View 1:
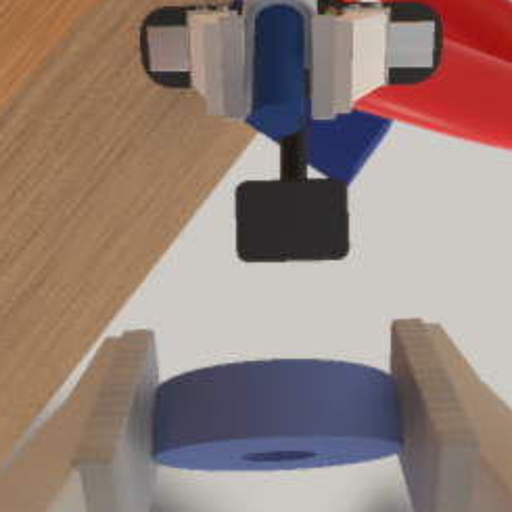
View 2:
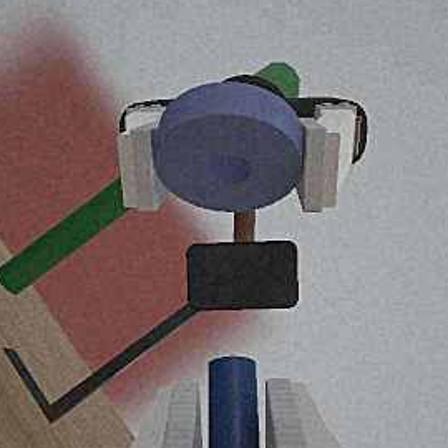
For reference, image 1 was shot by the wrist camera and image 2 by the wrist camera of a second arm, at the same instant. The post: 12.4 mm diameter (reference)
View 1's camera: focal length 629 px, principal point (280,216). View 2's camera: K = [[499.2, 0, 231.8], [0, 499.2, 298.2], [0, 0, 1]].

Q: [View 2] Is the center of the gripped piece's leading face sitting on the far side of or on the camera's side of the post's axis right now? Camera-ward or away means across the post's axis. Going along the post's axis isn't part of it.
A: Camera's side

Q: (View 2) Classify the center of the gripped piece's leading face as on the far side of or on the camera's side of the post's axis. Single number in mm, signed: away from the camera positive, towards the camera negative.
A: -4

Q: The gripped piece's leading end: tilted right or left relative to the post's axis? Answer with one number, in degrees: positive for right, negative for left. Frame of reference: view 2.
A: -3

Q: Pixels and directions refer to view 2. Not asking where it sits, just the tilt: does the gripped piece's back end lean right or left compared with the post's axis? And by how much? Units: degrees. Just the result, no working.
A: 3° right

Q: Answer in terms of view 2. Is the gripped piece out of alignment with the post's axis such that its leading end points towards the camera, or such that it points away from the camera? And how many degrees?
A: 1° away

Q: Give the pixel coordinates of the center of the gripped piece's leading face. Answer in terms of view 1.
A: (275,390)

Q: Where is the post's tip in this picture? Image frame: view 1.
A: (277,121)

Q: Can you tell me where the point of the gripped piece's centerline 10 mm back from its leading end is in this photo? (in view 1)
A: (277,446)

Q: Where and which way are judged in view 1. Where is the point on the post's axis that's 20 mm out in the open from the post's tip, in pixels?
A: (275,196)

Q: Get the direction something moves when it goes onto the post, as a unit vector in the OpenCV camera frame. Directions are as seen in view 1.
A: [0.02, -0.88, 0.47]

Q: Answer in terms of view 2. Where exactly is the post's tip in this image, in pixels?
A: (231,364)

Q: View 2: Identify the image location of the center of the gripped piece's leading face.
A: (228,170)

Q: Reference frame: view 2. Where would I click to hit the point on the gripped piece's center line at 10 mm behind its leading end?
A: (229,144)

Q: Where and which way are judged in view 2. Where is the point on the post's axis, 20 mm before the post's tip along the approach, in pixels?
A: (230,294)

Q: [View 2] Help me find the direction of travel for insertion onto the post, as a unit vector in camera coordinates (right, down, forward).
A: [0.03, 0.90, -0.43]

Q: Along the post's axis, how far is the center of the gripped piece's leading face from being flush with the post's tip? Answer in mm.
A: 60 mm

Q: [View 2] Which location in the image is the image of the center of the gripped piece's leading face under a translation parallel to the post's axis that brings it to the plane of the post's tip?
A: (234,359)

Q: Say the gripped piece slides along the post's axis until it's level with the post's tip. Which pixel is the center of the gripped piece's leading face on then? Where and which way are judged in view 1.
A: (280,130)
